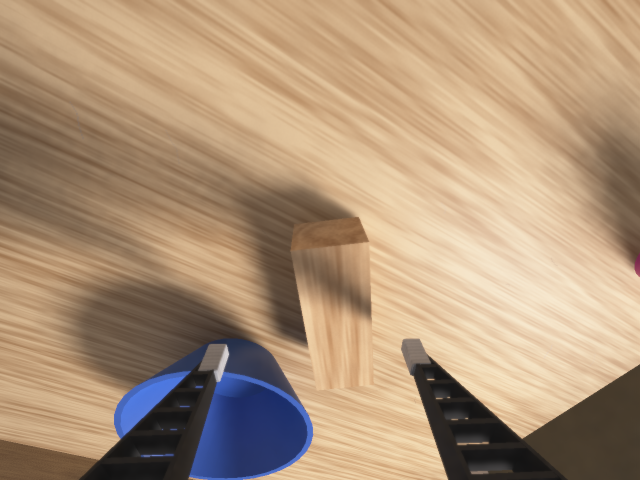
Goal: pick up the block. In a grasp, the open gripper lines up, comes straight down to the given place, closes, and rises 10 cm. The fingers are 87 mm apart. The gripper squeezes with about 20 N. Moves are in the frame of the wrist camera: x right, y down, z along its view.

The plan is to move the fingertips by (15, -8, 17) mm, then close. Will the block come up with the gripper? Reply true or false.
true
